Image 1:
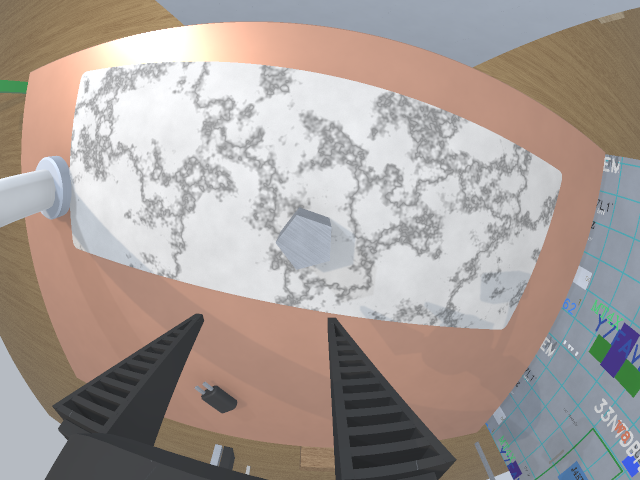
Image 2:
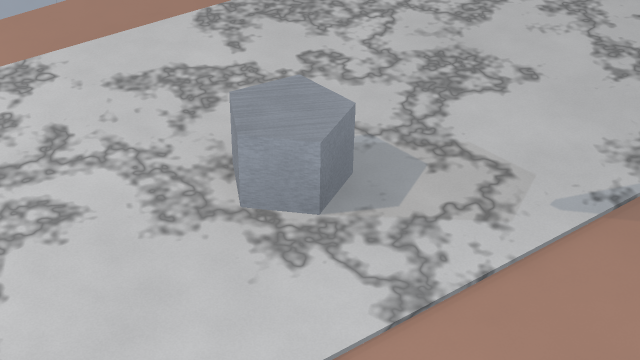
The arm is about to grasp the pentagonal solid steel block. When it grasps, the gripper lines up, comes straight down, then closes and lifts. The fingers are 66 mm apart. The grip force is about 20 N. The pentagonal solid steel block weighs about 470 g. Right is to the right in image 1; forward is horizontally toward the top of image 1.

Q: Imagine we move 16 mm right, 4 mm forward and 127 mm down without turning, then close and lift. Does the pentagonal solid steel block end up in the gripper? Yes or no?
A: Yes

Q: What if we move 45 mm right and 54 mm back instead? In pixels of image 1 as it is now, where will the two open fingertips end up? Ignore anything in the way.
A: (292, 388) and (396, 383)

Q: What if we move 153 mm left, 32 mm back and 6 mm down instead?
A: (66, 322) and (114, 335)

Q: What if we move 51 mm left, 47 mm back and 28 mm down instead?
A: (170, 341) and (251, 349)

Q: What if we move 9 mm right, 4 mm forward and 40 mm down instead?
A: (236, 278) and (338, 278)
